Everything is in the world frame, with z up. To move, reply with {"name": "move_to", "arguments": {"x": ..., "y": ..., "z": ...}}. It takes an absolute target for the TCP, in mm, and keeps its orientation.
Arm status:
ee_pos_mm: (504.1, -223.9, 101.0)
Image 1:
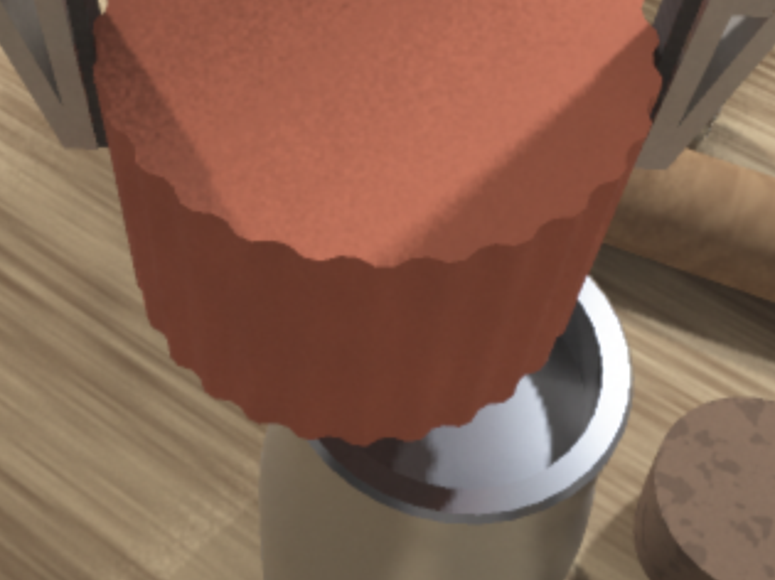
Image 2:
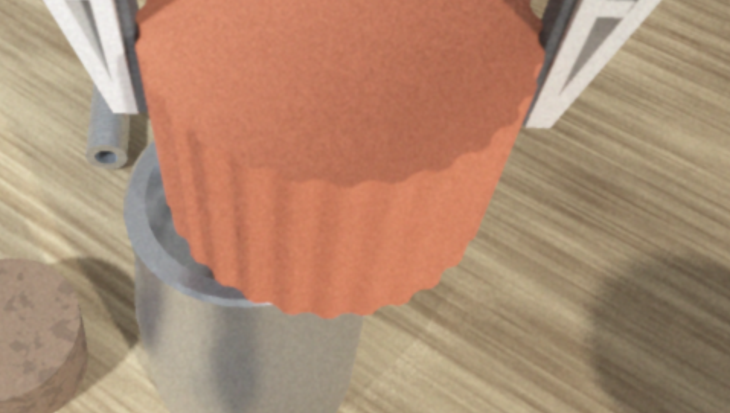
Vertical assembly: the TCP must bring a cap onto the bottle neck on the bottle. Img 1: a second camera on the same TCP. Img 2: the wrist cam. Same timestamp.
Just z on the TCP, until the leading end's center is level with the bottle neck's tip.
{"name": "move_to", "arguments": {"x": 504.1, "y": -223.9, "z": 87.0}}
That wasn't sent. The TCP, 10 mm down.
{"name": "move_to", "arguments": {"x": 504.1, "y": -223.9, "z": 91.0}}
